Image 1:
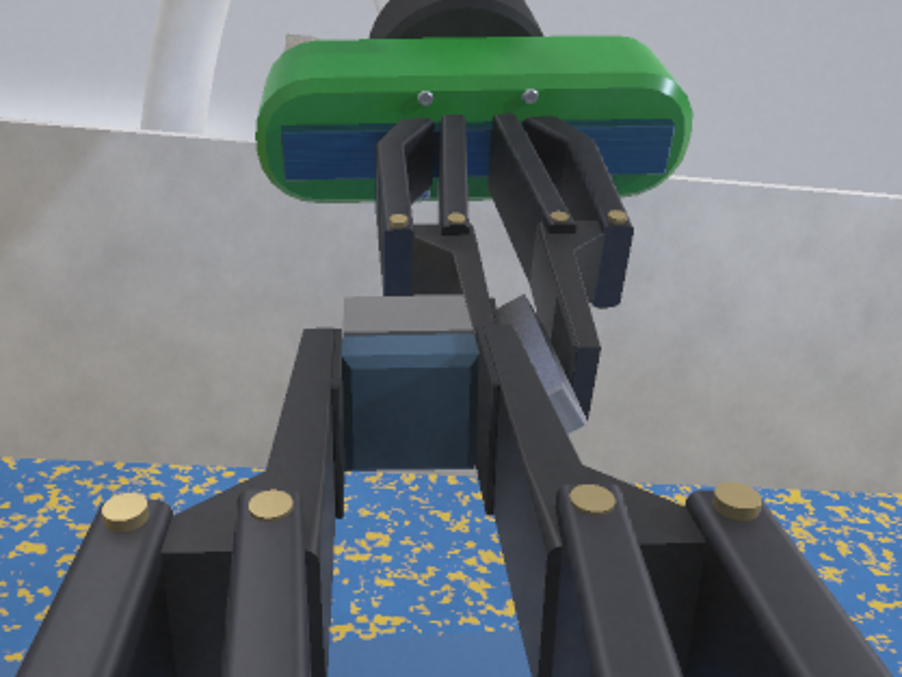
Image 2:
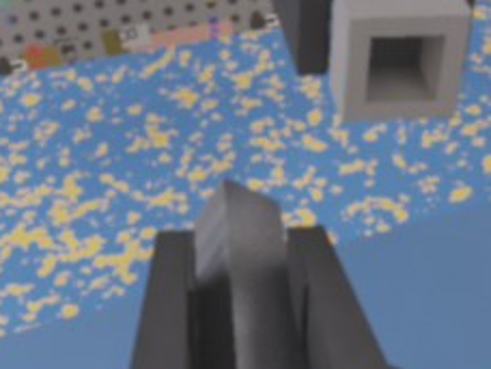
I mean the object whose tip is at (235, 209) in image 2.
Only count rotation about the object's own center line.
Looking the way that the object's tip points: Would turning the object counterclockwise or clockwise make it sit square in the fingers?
Counterclockwise
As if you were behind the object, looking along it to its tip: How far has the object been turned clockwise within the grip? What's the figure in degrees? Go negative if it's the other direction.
30
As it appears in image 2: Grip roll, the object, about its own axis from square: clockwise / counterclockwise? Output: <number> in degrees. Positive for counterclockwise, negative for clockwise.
-30
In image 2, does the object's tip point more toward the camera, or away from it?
Away
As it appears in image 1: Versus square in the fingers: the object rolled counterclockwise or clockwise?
Counterclockwise
